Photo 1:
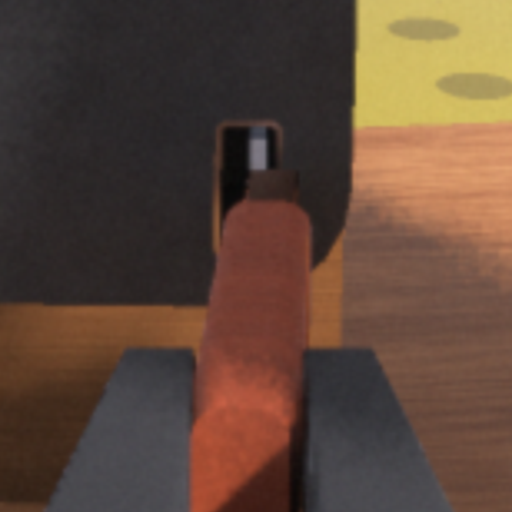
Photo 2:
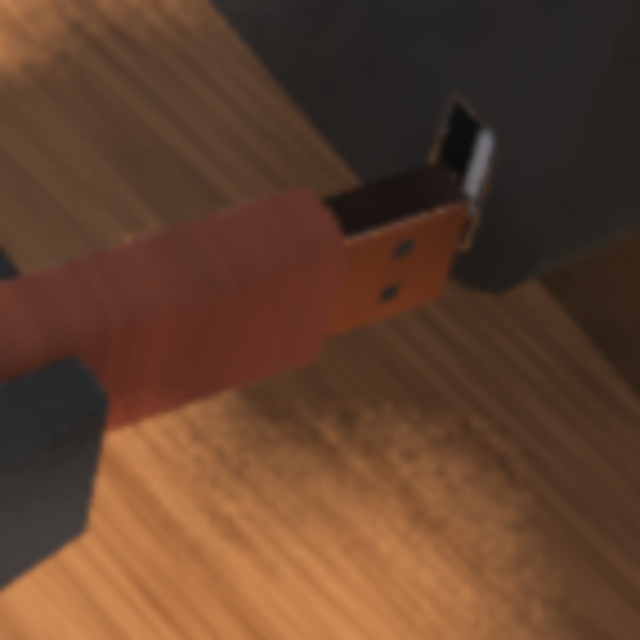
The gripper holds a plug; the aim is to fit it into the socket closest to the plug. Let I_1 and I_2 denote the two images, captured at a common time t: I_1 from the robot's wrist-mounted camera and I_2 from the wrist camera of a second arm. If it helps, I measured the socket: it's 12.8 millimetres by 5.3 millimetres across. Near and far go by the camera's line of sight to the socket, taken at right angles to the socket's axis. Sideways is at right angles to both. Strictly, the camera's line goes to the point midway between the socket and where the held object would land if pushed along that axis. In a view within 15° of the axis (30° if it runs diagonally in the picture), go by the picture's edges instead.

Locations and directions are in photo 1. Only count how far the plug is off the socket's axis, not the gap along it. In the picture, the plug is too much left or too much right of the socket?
Too much right
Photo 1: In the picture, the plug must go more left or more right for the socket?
More left
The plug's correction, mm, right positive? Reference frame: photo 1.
-2.3 mm
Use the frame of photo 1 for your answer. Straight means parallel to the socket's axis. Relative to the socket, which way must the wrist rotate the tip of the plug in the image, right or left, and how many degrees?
Left, 4 degrees
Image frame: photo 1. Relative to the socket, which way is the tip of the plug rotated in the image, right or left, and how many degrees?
Right, 4 degrees
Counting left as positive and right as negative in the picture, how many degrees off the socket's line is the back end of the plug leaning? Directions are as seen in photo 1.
4°
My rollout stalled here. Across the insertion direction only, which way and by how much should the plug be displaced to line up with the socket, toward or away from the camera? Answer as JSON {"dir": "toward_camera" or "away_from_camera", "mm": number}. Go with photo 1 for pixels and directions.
{"dir": "toward_camera", "mm": 2.7}
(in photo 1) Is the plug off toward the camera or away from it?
away
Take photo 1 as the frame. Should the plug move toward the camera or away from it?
toward
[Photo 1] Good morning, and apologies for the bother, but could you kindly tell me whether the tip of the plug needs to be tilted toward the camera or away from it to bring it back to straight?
Toward
